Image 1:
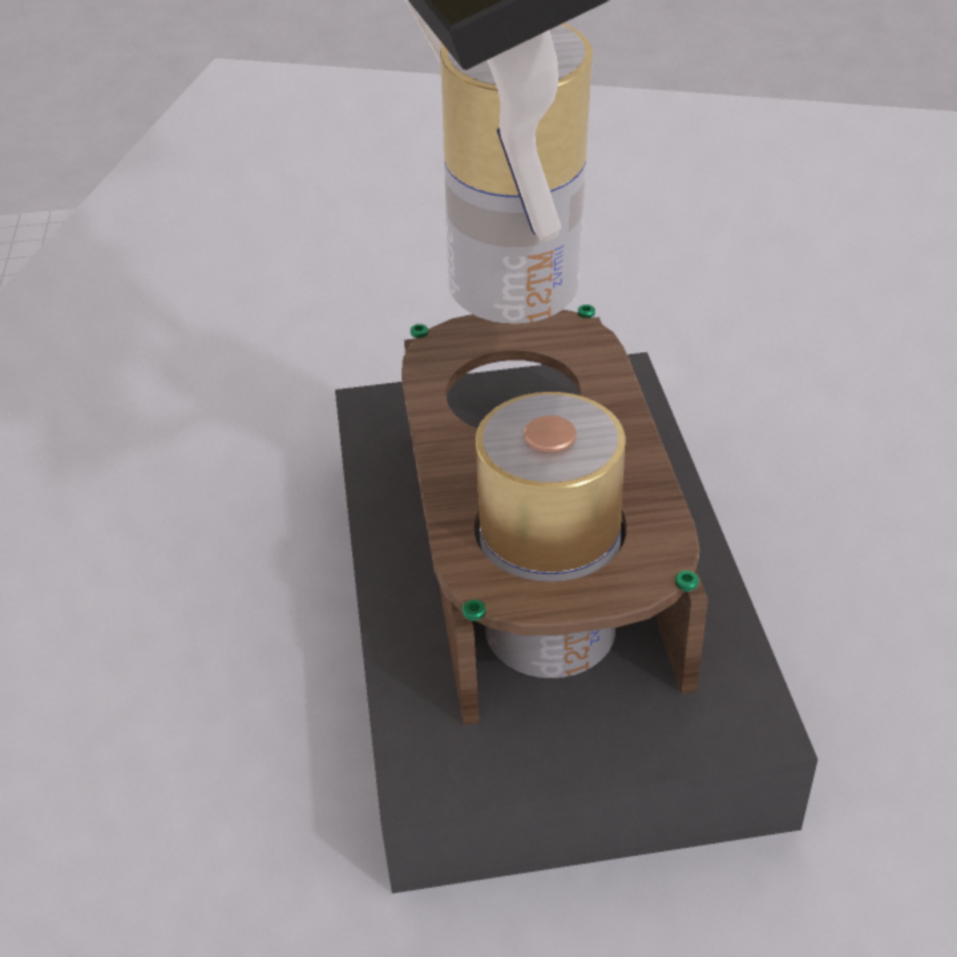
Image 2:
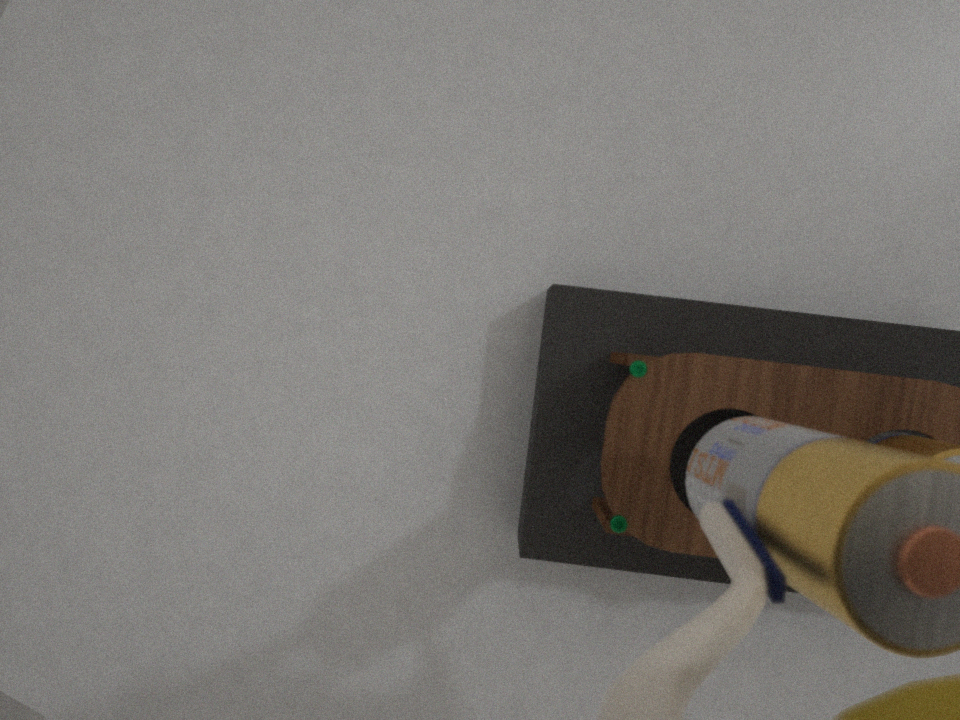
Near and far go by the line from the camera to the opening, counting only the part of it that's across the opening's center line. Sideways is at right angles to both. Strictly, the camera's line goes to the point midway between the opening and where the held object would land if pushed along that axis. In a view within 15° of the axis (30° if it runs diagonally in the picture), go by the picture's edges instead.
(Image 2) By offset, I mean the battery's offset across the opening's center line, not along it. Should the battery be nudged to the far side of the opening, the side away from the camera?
Yes

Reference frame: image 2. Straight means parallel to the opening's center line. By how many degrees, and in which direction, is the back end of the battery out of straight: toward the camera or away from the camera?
5°, away from the camera

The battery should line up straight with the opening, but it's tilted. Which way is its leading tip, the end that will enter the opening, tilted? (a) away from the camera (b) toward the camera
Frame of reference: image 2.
b

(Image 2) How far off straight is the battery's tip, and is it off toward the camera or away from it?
5°, toward the camera

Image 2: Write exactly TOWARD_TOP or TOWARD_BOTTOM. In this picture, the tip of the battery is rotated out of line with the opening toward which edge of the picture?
TOWARD_BOTTOM

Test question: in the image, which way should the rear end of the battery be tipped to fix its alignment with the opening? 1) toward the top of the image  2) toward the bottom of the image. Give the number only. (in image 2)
2

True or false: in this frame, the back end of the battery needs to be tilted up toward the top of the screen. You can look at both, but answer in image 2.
False
